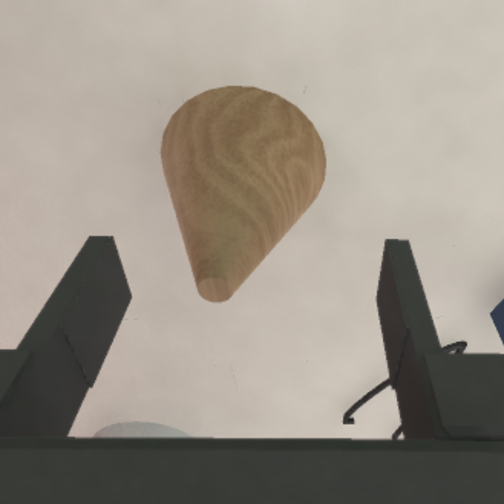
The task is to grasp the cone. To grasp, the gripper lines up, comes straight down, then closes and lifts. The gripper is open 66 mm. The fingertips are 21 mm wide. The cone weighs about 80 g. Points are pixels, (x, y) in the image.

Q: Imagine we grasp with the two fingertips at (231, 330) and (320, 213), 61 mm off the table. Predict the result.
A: It slips out as the fingers close.
